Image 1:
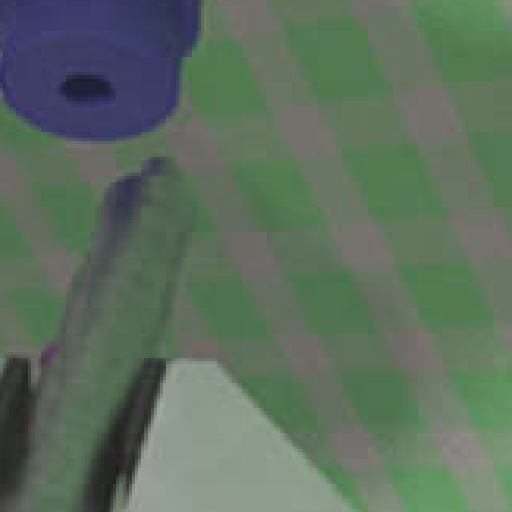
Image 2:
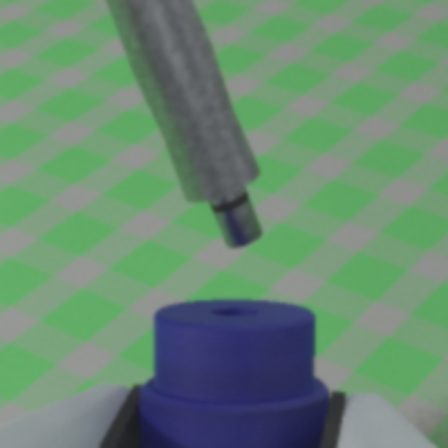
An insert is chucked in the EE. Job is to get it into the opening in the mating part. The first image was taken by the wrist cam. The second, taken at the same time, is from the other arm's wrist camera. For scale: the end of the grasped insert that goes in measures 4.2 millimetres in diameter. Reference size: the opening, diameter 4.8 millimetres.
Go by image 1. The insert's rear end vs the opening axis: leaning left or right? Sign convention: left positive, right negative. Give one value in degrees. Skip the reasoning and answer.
+8
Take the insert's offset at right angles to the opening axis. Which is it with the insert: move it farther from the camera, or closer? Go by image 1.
Move it closer to the camera, 2.7 mm.
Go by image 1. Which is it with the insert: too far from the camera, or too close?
Too far from the camera, 2.7 mm.
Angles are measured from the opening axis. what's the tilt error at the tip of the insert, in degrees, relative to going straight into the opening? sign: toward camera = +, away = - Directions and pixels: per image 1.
-24°
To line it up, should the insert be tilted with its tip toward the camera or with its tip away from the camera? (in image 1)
Tilt it 24° with its tip toward the camera.
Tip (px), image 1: (160, 176)
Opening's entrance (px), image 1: (87, 91)
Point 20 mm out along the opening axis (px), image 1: (67, 283)
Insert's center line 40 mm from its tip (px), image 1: (67, 467)
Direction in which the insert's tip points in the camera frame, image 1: [0.14, -0.59, 0.80]
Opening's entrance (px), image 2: (235, 311)
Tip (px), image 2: (245, 239)
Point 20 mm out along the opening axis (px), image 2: (235, 111)
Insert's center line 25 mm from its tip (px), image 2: (154, 14)
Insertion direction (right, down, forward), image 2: [-0.02, 0.97, 0.23]
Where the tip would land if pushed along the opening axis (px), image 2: (244, 299)
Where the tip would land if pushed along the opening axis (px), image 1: (165, 117)
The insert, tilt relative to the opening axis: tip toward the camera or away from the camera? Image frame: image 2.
Away
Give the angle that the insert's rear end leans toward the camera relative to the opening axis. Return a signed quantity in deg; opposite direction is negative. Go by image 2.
+14
